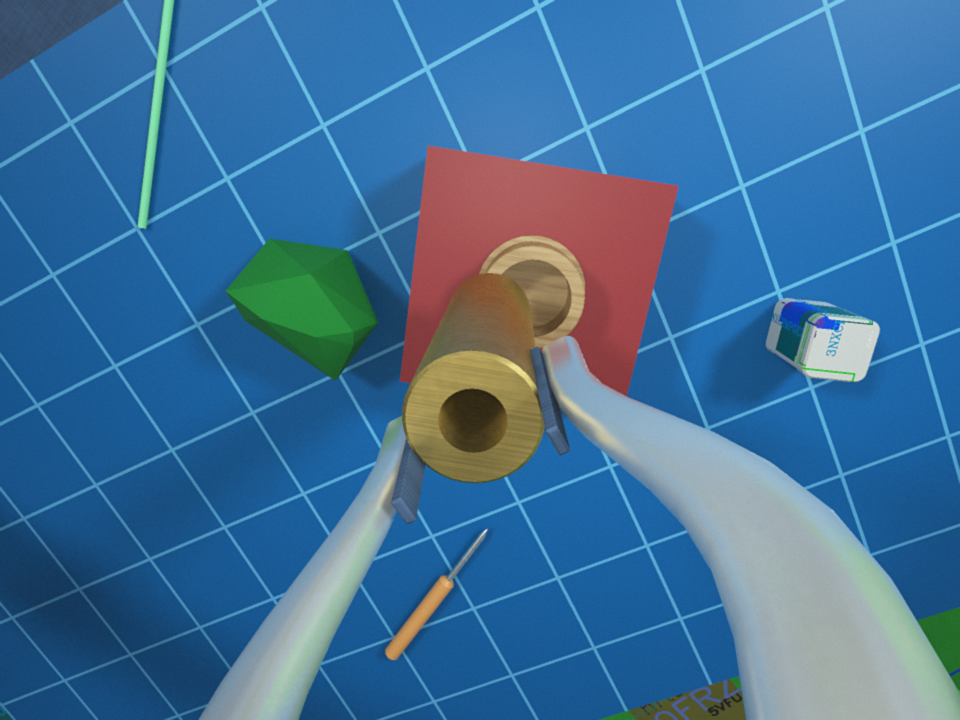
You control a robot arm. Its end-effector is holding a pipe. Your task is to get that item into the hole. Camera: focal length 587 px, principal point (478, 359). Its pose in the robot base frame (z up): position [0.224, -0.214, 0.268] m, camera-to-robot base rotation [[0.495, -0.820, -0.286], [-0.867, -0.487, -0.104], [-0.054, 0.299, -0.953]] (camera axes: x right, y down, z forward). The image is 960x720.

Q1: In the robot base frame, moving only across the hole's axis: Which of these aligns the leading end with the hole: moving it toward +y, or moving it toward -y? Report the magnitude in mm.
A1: 11 mm -y

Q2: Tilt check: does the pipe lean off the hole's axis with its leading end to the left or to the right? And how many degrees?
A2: 0°

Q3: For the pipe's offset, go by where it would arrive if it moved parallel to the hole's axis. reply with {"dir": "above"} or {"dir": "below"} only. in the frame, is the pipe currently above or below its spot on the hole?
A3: {"dir": "below"}

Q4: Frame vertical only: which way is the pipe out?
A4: Toward the bottom

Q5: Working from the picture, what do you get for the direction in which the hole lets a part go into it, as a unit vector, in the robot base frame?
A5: [0.00, 0.00, -1.00]

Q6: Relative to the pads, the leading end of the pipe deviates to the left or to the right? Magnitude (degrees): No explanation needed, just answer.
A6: 0°

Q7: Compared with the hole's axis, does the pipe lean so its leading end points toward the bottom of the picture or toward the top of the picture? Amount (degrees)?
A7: 0°

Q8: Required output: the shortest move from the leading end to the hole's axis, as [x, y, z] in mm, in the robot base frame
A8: [9.7, -11.4, 0.0]

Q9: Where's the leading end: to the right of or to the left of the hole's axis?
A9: left

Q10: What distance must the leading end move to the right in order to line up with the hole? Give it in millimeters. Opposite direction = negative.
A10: 15

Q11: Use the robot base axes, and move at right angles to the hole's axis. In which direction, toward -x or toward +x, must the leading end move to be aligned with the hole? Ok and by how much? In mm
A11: 10 mm +x

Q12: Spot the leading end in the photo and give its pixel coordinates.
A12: (489, 313)

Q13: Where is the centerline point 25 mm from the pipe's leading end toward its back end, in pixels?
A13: (486, 332)

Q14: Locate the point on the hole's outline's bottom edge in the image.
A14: (530, 337)

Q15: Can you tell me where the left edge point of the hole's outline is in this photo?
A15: (492, 298)

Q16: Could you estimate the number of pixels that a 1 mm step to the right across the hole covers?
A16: 2.8

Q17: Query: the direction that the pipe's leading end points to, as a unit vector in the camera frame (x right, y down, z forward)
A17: [0.05, -0.30, 0.95]

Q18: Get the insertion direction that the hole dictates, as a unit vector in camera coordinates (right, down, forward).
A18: [0.05, -0.30, 0.95]

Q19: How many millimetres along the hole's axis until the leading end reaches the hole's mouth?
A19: Hard to tell when looking along the axis: probably 0 to 21 mm. A side view would settle it.

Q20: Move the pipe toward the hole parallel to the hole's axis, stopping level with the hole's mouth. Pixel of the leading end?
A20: (490, 306)

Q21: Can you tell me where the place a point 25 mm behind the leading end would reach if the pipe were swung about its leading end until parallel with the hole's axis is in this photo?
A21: (486, 332)
